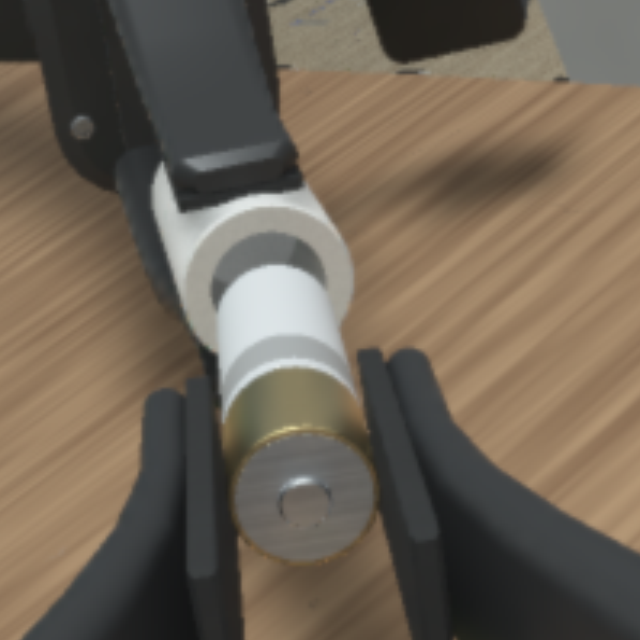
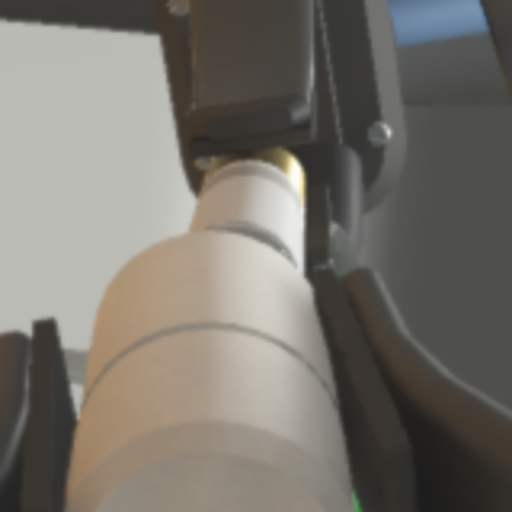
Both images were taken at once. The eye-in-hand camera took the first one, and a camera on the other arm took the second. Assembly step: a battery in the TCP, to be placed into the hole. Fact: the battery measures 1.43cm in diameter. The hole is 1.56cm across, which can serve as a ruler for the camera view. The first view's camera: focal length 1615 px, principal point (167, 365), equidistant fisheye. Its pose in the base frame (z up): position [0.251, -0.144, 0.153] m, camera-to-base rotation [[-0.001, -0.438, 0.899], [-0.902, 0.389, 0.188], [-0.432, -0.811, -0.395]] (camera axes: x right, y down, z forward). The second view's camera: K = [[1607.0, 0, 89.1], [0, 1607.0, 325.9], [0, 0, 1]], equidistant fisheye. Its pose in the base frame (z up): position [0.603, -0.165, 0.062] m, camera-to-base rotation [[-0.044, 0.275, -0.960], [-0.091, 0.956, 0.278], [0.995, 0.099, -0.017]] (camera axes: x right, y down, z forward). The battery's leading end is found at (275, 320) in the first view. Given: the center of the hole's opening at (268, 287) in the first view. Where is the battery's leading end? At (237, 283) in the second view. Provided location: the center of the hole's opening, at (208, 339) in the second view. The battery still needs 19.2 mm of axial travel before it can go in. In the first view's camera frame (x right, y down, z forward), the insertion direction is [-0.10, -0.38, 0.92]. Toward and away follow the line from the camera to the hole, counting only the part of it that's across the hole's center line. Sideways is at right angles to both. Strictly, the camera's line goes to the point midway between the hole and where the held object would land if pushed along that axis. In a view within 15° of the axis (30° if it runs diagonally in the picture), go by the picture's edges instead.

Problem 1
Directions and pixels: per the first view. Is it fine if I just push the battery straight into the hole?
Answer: No. Swing the battery's rear end 5 degrees to the right and 4 degrees further from the camera, pivoting on its tip. Shift the battery 1.0 mm to the right and 3.4 mm further from the camera. Then push it straight in.
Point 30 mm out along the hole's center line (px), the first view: (309, 375)
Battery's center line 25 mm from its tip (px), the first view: (288, 397)
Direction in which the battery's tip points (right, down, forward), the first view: [0.01, -0.35, 0.94]
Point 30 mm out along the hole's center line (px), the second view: (208, 240)
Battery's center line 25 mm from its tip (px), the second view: (246, 230)
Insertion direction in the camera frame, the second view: [-0.07, 0.38, -0.92]
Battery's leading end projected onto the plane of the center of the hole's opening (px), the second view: (241, 350)
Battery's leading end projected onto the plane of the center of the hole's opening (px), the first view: (252, 268)
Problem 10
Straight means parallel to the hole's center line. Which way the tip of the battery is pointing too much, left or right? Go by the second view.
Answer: It points too much to the left.
